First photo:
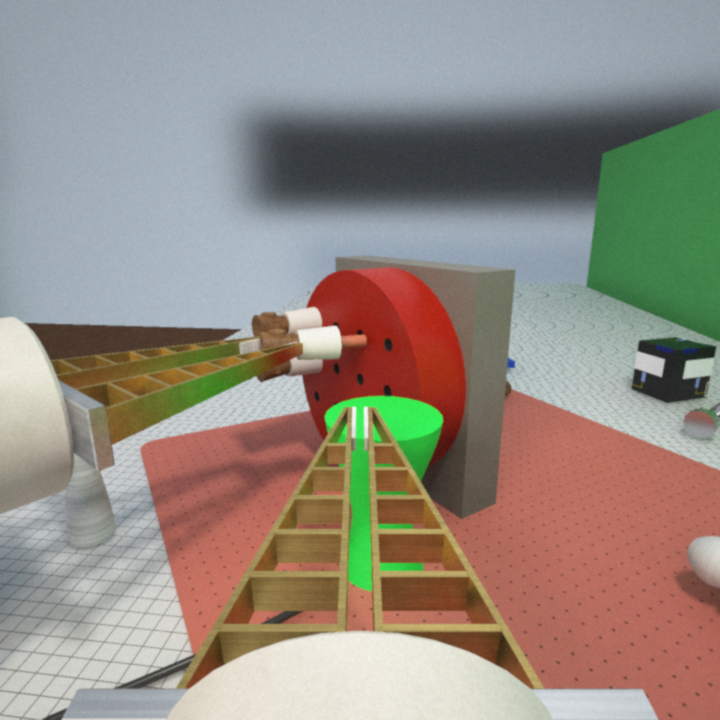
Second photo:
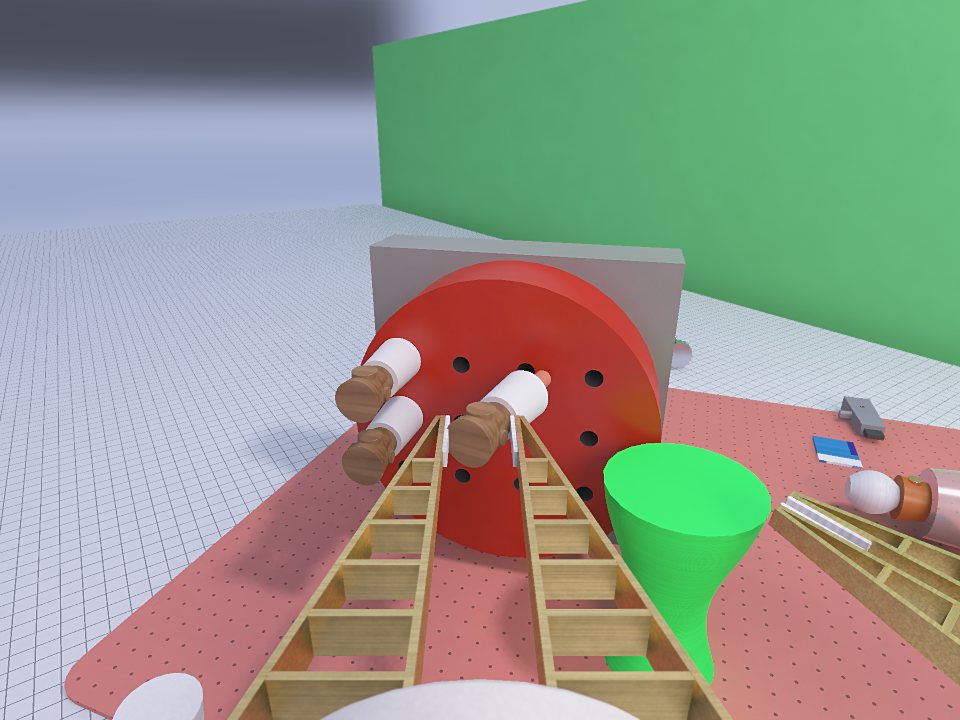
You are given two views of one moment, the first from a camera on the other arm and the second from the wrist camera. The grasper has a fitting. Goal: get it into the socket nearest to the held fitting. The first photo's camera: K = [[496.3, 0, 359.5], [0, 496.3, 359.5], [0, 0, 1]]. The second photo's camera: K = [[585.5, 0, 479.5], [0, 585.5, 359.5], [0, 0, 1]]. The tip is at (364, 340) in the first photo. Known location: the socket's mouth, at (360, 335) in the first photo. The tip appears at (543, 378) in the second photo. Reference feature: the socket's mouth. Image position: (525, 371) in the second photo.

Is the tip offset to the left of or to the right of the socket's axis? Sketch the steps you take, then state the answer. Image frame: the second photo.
Tip at (543, 378), socket at (525, 371)
Gap along the axis ≈ 2.0 mm
Pushed straight in, it lands at (544, 376)
Its miss has a component of 18.7 px to the right
Scale that way ≈ 2.46 px/mm
Offset = 18.7 / 2.46 = 7.6 mm
=> Right
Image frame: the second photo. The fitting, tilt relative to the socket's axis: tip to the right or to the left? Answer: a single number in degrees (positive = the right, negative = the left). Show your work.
Tip at (543, 378)
50 mm back along its center line: (482, 430)
If it were straight, that would be at (520, 439)
The difference has a component of 38.2 px to the left
At about 3.03 px/mm, that's 38.2 / 3.03 = 12.6 mm
Its back end leans asin(12.6 / 50) = 15° that way, so its tip points to the right
=> 15
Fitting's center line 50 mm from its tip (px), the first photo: (280, 346)
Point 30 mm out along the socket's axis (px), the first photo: (316, 342)
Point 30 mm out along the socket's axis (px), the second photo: (511, 403)
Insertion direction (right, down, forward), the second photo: [0.25, -0.37, 0.89]
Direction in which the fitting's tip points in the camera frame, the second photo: [0.49, -0.33, 0.81]
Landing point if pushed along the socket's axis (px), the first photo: (367, 340)
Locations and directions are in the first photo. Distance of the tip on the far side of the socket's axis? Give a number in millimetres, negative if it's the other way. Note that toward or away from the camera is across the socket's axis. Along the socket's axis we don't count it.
-7.0
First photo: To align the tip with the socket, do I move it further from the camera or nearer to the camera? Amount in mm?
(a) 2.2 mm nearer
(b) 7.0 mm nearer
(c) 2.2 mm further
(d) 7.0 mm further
d
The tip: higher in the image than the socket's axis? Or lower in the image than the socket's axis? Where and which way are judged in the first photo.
Lower
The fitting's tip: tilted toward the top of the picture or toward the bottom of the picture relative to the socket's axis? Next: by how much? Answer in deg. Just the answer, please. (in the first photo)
Down, 5 degrees
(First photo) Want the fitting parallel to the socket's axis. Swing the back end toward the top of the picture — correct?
No
